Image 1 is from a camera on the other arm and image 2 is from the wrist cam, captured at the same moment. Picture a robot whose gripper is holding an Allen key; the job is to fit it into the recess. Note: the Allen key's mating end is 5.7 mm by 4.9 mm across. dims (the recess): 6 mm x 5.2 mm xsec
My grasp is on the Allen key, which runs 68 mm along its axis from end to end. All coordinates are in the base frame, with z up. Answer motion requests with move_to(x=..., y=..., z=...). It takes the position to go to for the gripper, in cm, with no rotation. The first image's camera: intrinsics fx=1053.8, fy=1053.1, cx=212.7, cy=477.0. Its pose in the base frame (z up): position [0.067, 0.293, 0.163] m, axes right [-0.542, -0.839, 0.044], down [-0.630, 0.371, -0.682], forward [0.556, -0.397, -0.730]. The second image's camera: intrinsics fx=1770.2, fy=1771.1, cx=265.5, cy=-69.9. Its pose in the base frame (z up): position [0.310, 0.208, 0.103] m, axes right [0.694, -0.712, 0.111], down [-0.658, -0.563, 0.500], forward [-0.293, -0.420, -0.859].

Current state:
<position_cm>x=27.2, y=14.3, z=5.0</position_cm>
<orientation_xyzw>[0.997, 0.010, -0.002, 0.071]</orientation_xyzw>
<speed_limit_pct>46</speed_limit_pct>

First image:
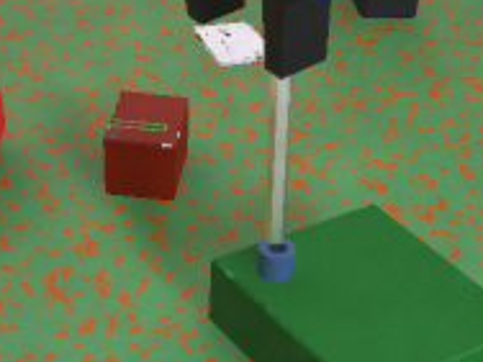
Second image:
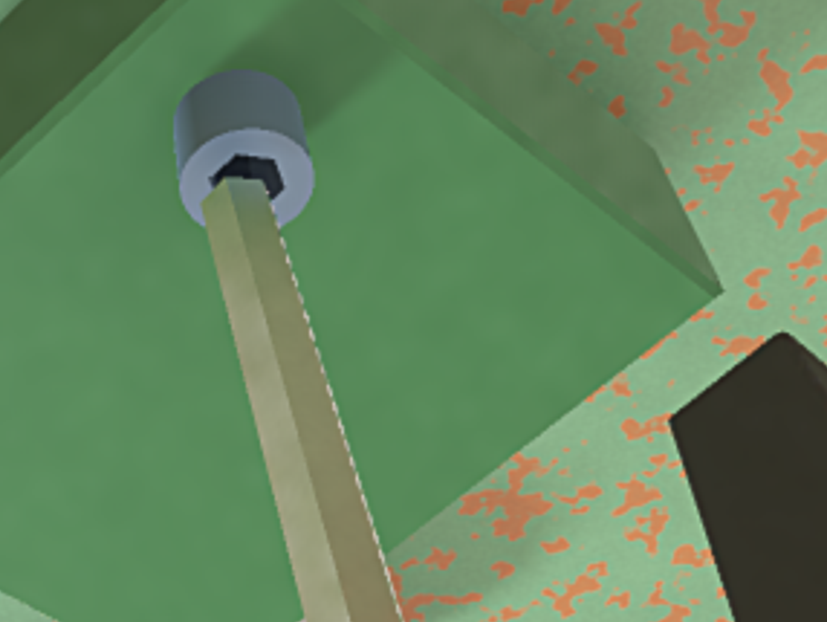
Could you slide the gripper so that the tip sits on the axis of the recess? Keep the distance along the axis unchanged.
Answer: move_to(x=27.2, y=14.2, z=5.0)

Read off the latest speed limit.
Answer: 46%
